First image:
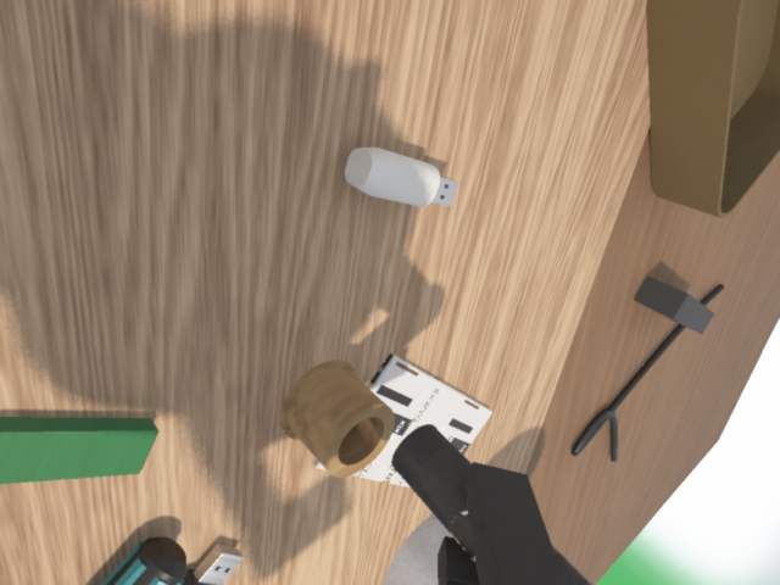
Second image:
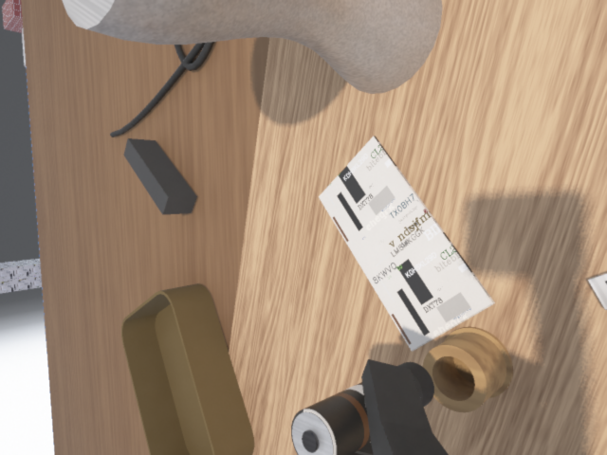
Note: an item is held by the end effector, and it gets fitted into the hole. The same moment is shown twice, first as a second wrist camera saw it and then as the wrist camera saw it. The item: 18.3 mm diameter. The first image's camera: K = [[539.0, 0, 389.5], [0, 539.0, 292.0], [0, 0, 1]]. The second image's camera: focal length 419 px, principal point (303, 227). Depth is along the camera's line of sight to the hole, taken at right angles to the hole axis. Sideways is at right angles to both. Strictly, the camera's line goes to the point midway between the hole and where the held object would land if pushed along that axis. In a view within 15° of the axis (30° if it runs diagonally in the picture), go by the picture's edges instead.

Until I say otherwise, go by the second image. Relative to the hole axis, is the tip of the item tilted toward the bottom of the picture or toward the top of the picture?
Down

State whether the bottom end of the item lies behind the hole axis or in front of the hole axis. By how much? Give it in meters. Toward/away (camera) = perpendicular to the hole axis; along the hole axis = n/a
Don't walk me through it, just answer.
Behind, 0.0085 m

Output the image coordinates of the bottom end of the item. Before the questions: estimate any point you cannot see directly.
(414, 384)

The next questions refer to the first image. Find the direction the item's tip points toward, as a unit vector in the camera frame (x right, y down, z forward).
[-0.61, -0.52, 0.60]

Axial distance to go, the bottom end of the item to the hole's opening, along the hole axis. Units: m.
0.0132 m

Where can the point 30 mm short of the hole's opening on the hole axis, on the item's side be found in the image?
(424, 504)

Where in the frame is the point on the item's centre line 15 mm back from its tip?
(445, 480)

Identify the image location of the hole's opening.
(361, 441)

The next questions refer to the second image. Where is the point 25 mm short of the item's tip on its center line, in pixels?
(382, 401)

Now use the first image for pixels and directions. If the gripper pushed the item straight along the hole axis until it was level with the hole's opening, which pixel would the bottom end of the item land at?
(387, 421)

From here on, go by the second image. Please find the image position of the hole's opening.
(452, 378)

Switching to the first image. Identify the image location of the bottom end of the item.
(413, 445)

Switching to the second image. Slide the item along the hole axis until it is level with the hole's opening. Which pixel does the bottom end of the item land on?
(429, 373)

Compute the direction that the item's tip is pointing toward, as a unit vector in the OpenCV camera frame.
[0.67, 0.01, 0.74]
